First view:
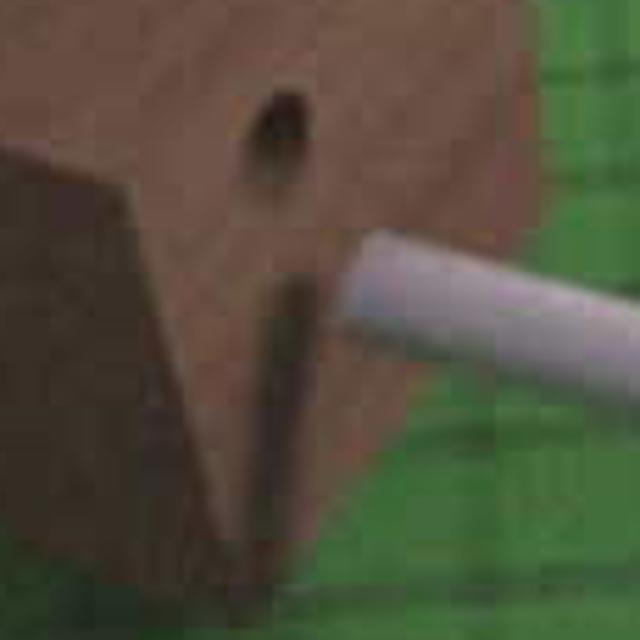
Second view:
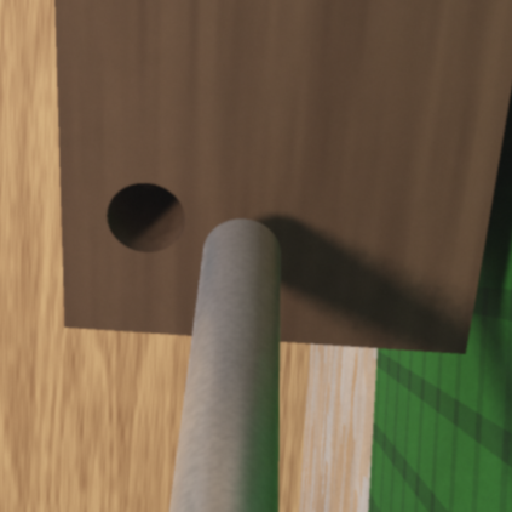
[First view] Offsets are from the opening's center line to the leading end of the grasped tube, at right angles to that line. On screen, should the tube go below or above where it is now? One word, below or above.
above

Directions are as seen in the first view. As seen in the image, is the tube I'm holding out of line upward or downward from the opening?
downward

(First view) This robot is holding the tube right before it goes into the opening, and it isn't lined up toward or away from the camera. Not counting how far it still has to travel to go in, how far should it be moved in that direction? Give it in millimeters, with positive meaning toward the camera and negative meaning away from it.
+9 mm
